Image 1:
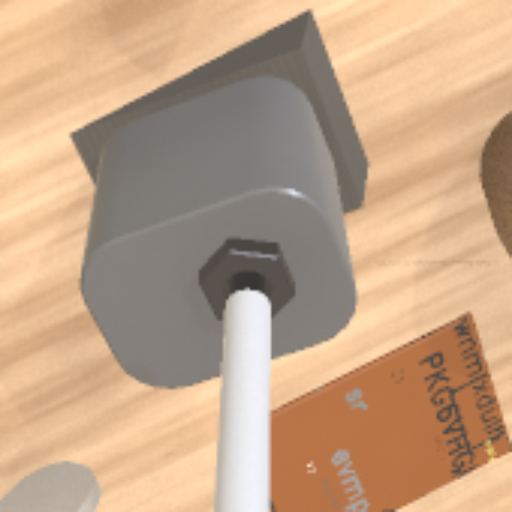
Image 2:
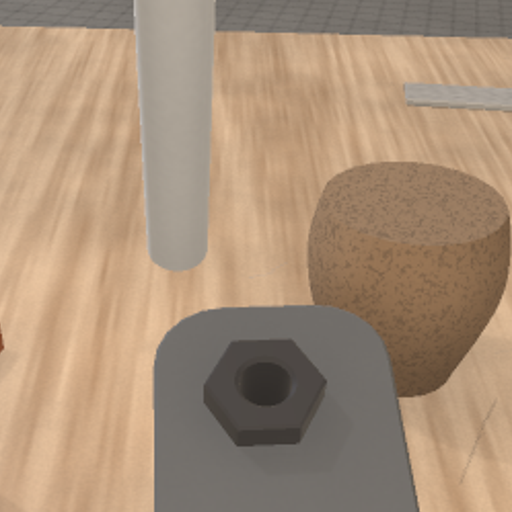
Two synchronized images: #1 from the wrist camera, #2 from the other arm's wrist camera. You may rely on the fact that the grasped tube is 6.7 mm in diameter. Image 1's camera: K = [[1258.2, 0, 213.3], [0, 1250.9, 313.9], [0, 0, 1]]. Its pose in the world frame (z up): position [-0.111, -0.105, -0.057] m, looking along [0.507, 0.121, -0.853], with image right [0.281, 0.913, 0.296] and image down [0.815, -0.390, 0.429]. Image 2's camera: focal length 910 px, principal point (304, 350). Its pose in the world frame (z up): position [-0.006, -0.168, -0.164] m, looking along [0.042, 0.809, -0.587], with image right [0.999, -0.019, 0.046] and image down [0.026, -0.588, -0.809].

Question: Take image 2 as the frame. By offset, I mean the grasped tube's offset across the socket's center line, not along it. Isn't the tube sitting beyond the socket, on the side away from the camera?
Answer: Yes
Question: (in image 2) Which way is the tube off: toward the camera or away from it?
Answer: Away from the camera, 3.0 mm.
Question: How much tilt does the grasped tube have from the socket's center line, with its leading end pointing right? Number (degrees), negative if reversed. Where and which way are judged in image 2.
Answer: -1
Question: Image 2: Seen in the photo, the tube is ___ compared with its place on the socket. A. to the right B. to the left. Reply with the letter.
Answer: B
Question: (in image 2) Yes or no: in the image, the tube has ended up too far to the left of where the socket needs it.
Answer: Yes
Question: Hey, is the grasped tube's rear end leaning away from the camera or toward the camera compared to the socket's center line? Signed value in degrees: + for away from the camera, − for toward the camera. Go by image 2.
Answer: -3
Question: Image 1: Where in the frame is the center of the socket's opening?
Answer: (247, 290)
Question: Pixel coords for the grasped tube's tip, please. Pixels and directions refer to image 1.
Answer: (248, 308)
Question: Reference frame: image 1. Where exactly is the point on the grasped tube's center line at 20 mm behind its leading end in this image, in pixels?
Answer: (245, 394)
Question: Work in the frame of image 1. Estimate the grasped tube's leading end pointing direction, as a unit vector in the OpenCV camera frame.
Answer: [0.04, -0.59, 0.81]
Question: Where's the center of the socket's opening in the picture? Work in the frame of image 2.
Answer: (265, 381)
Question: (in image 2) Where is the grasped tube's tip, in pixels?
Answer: (177, 247)
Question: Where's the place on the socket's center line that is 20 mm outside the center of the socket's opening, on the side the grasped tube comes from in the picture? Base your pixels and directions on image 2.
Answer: (274, 285)
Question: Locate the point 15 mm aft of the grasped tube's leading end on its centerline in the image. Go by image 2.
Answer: (176, 152)
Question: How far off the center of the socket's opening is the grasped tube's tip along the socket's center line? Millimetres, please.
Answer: 22.7 mm
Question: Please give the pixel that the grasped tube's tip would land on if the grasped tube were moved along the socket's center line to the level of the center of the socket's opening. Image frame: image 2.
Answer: (182, 361)
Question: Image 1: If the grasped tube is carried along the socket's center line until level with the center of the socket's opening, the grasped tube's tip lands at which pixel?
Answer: (244, 231)
